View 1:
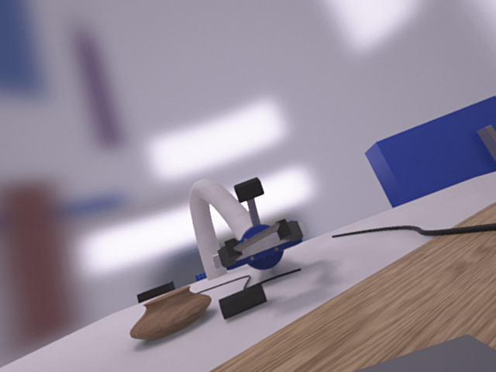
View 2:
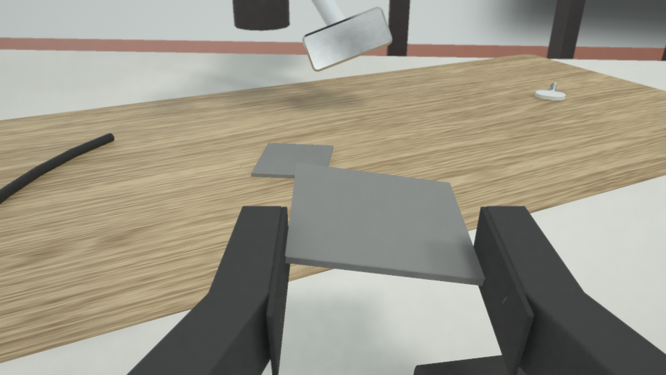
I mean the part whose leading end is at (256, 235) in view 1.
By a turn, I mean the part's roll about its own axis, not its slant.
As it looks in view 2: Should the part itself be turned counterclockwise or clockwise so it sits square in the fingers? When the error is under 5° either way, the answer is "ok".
counterclockwise

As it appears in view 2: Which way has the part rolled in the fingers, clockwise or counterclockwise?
clockwise

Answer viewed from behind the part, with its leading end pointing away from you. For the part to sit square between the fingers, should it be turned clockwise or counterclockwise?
counterclockwise

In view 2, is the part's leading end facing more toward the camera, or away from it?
away

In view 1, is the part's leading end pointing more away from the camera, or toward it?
toward
